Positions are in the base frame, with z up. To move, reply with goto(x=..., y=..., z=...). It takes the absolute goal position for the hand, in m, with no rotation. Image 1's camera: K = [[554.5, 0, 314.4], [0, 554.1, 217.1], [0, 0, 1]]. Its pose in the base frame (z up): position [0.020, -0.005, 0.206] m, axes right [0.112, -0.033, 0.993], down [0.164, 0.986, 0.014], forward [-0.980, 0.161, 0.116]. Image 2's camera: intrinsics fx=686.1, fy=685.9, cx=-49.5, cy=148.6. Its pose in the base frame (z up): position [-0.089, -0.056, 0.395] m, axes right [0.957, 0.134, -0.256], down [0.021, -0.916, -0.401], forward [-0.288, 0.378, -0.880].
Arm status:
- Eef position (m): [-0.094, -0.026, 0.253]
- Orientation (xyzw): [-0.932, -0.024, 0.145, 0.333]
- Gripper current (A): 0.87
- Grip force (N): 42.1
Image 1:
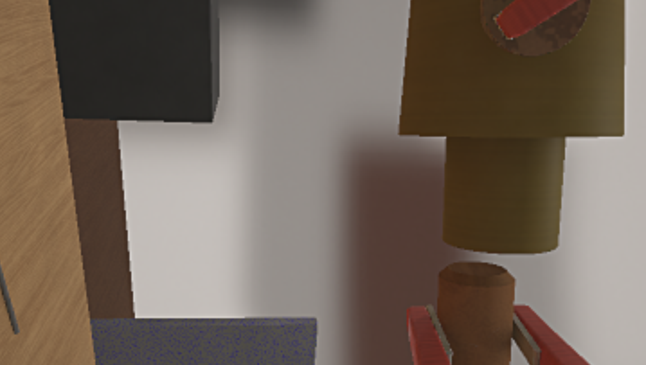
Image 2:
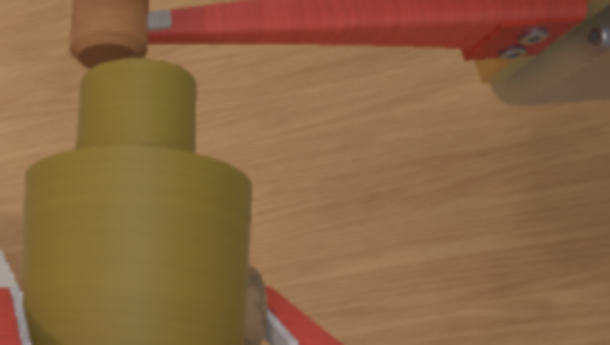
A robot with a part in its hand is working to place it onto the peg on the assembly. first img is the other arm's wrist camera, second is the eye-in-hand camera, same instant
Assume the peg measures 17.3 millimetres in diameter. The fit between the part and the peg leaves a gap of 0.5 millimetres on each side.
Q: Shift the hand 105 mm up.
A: goto(x=-0.094, y=-0.026, z=0.358)
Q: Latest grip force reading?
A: 42.1 N
